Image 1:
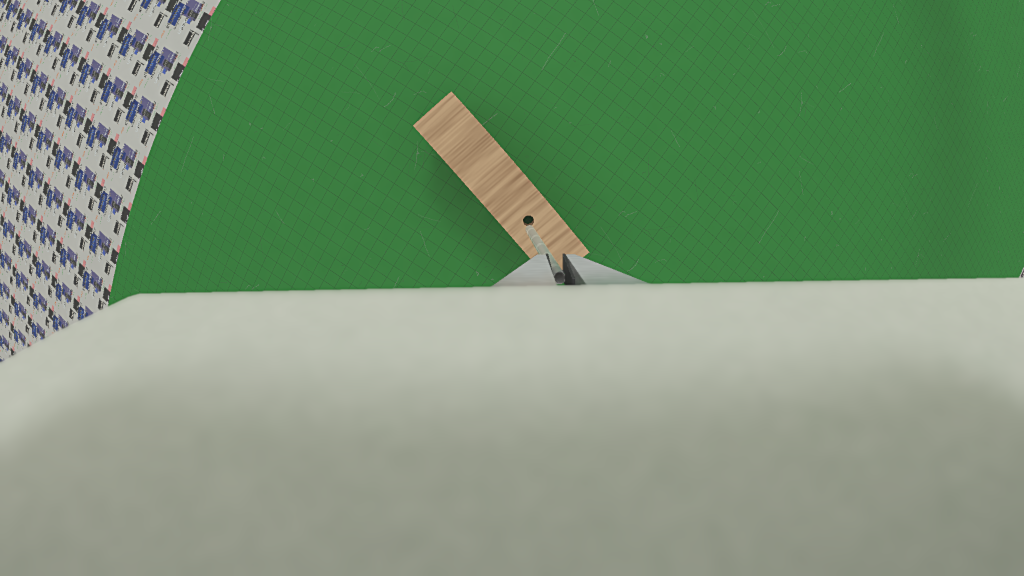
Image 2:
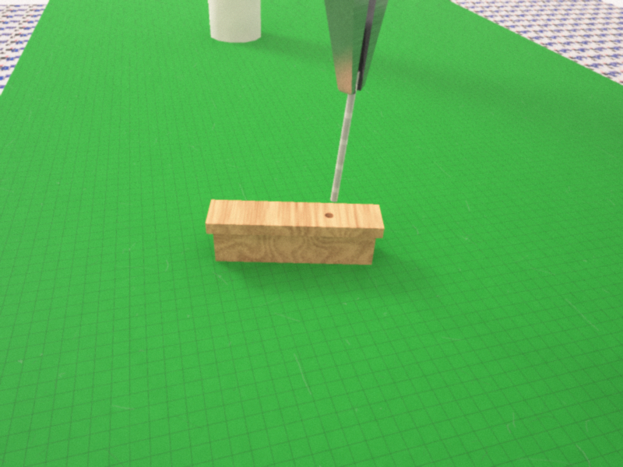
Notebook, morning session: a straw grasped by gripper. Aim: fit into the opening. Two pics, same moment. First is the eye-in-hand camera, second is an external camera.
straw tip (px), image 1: (529, 229)
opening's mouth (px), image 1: (528, 220)
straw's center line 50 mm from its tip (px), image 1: (546, 257)
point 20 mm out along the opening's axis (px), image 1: (530, 227)
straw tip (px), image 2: (333, 200)
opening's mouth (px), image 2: (329, 215)
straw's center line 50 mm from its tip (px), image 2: (347, 118)
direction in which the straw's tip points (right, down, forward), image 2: [-0.12, 0.81, 0.57]
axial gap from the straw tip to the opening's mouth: 0.0120 m
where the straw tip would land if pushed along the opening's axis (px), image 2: (332, 216)
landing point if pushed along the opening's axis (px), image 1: (528, 225)
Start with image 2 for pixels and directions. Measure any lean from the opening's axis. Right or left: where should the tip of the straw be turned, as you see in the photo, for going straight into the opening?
right
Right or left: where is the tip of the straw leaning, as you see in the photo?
left
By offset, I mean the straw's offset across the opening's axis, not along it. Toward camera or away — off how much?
1.2 mm toward the camera.
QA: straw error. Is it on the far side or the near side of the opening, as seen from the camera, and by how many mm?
Near side, 1.2 mm
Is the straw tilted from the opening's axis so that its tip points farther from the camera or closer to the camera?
closer
